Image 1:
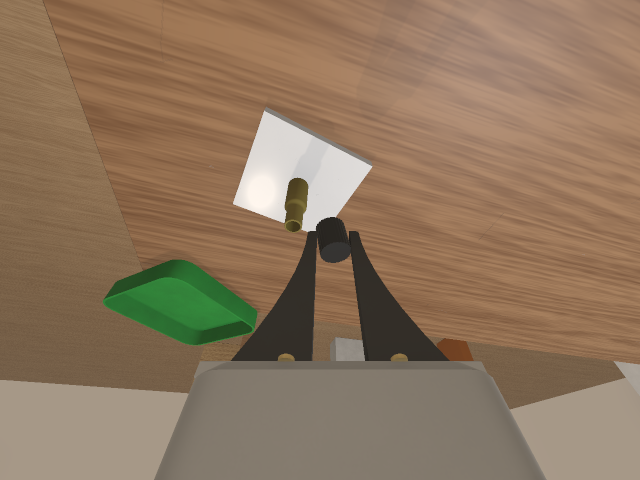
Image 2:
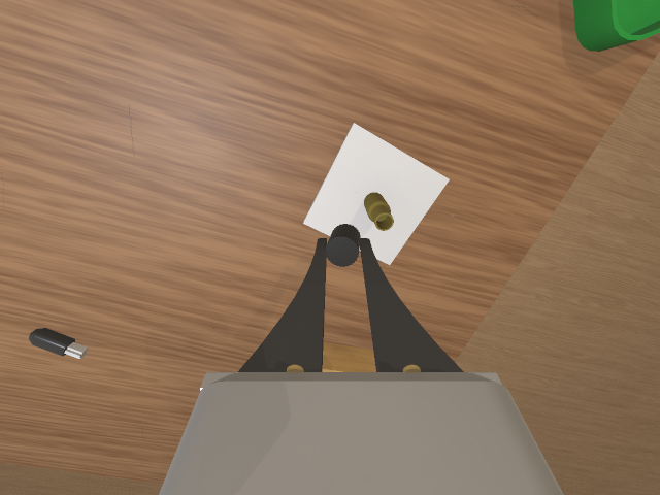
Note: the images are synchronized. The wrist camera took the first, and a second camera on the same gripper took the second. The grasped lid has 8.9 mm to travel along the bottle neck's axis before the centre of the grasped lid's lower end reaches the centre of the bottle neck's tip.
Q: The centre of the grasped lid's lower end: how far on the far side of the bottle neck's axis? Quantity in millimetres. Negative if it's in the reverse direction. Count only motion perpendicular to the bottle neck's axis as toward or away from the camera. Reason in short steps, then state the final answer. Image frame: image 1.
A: Image 1: leading end at [330, 227], bottle neck at [293, 226]
Image 2: leading end at [345, 237], bottle neck at [384, 222]
Let g be the gap along the axis, d the offset away from image 1's camera, and s the offset to the right in image 1
s ≈ 24.6 mm
In image 1 it looks -2.4 mm out along the axis: 0.68 g + 0.73 d - 0.07 s = -2.4
In image 2 it looks -2.6 mm out along the axis: 0.38 g - 0.76 d - 0.53 s = -2.6
Solving: g = 8.9 mm, d = -9.3 mm
Answer: -9.3
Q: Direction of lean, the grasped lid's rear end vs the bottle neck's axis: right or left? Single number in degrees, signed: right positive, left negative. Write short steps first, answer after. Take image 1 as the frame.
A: Leading end at [330, 227]
20 mm back along its center line: [335, 251]
If it were straight, that would be at [330, 251]
The difference has a component of 5.0 px right
At about 1.69 px/mm, that's 5.0 / 1.69 = 3.0 mm
Its rear end leans asin(3.0 / 20) = 9° that way, so its leading end points left
Answer: 9
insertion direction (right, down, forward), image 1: [0.00, -0.72, 0.70]
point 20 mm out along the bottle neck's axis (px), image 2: [390, 233]
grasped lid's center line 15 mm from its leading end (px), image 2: [343, 247]
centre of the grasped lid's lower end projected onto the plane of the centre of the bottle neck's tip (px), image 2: [345, 232]
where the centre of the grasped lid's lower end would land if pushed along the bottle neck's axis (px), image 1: [329, 218]
